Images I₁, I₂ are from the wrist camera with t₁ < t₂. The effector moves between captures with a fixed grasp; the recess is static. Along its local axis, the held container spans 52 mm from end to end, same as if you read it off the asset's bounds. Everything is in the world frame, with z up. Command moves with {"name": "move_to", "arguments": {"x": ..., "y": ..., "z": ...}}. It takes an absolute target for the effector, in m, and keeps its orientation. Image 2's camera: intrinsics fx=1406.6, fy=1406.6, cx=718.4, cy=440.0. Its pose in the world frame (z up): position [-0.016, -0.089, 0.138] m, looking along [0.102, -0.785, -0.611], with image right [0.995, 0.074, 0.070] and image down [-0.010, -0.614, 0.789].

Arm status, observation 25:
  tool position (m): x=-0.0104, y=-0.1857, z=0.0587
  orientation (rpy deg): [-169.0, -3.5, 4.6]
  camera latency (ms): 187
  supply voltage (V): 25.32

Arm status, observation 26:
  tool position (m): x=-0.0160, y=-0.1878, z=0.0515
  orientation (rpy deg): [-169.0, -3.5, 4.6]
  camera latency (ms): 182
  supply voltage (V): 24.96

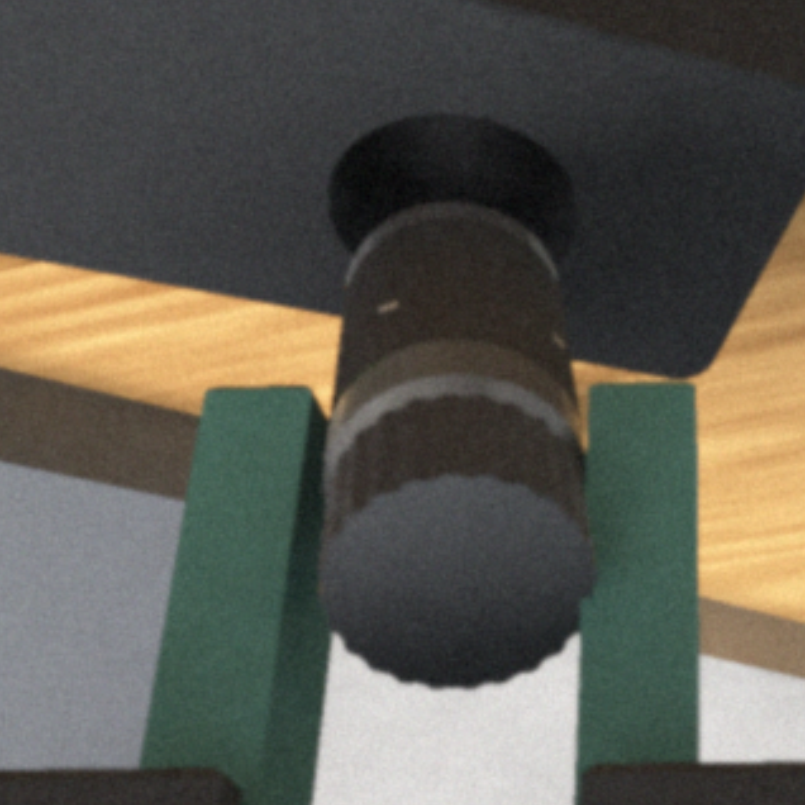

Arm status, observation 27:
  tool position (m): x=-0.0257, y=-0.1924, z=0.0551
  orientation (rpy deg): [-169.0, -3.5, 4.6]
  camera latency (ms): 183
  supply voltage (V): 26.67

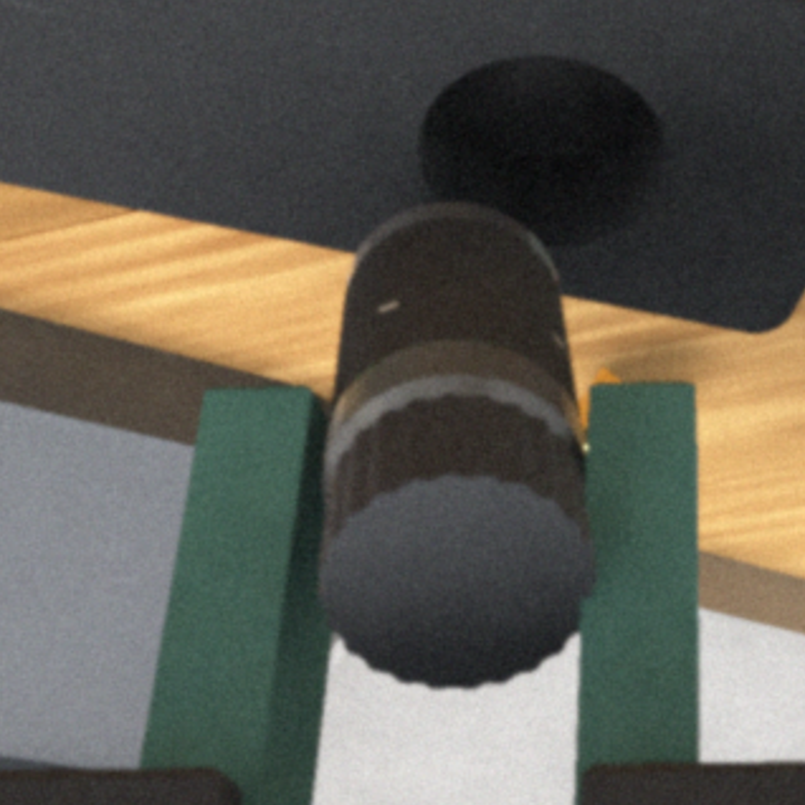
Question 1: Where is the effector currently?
x=-0.0257, y=-0.1924, z=0.0551
